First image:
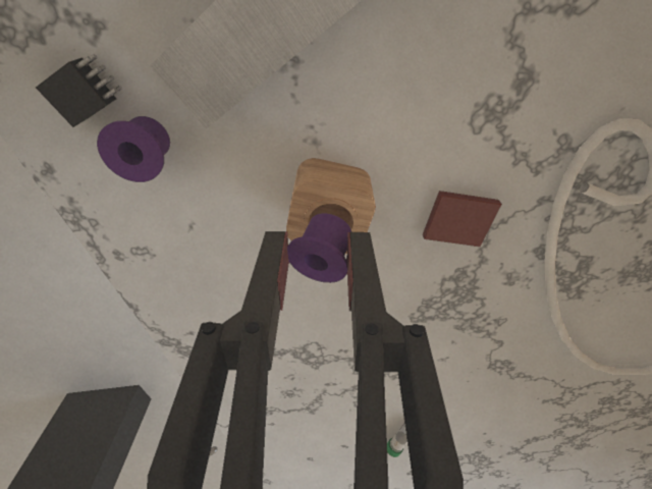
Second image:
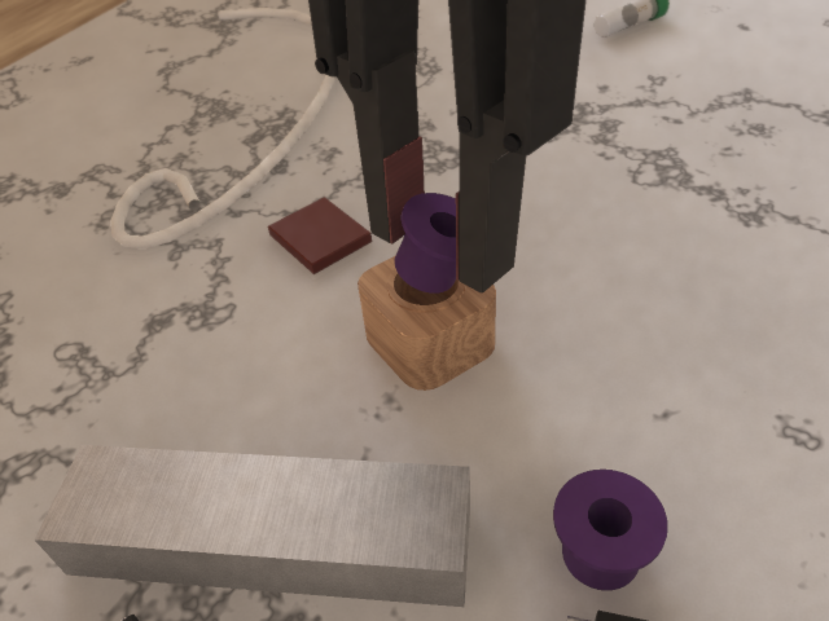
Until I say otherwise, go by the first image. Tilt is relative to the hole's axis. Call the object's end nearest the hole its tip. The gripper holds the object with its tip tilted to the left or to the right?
The tip is tilted to the right.
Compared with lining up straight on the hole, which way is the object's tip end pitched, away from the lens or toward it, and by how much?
Toward the lens, 13°
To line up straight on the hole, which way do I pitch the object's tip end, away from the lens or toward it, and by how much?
Away from the lens, 13°
